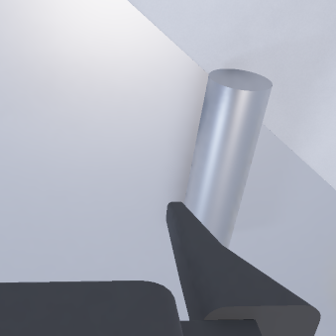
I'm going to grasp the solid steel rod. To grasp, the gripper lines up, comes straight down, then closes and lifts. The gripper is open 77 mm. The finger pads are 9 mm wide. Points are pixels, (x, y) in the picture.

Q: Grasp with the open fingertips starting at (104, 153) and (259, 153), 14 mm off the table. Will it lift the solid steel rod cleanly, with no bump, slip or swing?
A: Yes
